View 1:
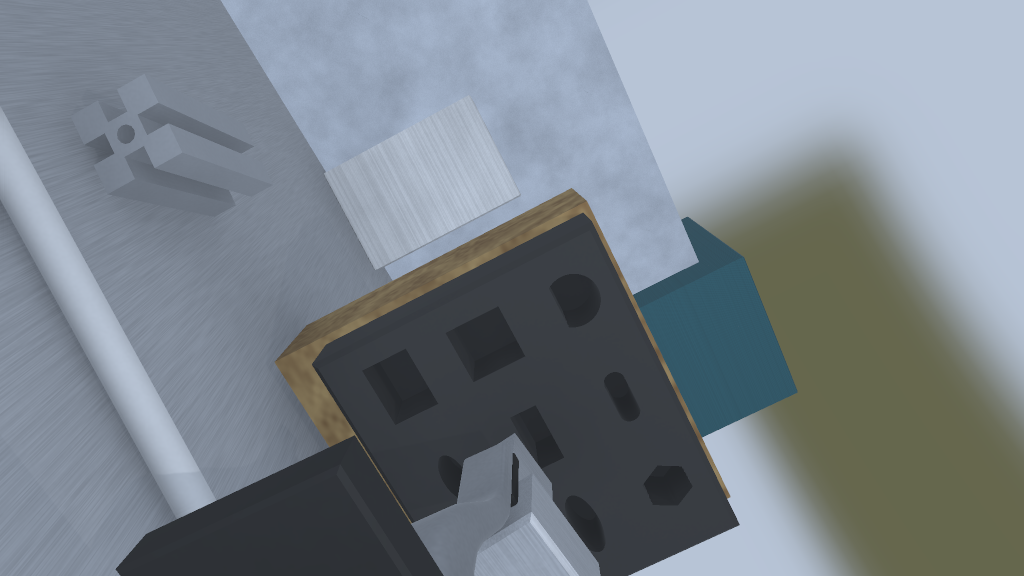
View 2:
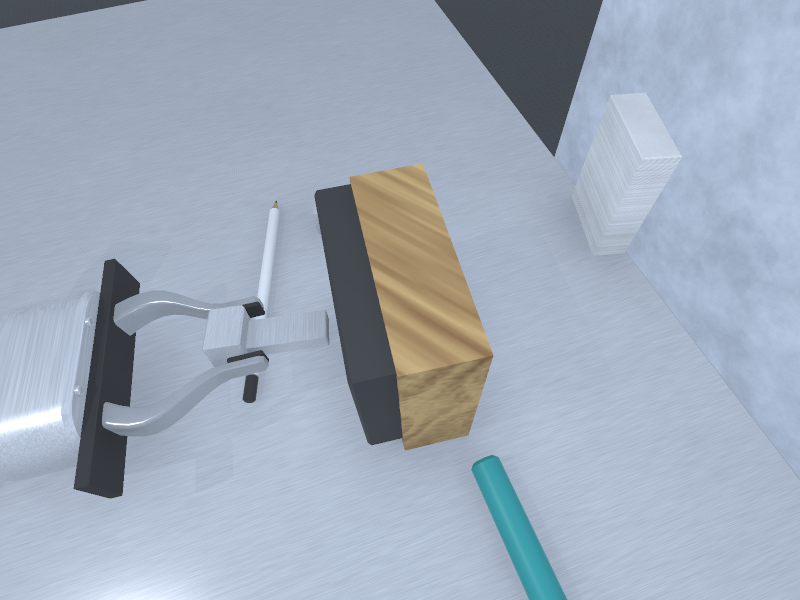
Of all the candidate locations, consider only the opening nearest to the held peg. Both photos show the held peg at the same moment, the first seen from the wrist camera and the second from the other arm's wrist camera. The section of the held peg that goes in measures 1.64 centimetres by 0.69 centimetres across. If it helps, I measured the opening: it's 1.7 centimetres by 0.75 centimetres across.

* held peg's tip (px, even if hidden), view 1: [522, 464]

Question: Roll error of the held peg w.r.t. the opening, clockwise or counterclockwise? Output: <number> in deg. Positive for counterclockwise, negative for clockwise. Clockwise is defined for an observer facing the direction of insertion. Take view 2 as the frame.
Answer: +7.9
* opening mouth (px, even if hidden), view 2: [340, 315]
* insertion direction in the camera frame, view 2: [0.97, -0.20, 0.09]

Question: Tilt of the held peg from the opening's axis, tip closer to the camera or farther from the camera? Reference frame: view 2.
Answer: closer

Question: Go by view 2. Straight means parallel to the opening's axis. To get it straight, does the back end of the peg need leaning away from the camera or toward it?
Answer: Toward the camera
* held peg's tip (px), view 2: [327, 327]
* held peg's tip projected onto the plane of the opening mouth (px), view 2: [342, 324]

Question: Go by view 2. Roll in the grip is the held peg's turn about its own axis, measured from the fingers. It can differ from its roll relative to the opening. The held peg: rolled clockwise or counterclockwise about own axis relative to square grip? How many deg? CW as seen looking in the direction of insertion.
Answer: counterclockwise, 7.9 deg
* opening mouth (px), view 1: [537, 437]
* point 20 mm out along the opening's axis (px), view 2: [297, 324]
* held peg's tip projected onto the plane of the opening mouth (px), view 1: [521, 451]
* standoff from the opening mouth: 7.0 mm
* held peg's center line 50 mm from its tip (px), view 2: [223, 342]

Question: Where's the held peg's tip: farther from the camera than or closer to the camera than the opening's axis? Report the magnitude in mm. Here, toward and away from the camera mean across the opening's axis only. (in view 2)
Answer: farther, 4.0 mm

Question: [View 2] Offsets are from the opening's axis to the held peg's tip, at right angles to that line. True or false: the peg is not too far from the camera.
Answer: False
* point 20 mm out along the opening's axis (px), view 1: [543, 476]
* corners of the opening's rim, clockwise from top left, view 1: [509, 417], [535, 405], [564, 457], [539, 469]
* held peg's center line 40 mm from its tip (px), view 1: [517, 552]
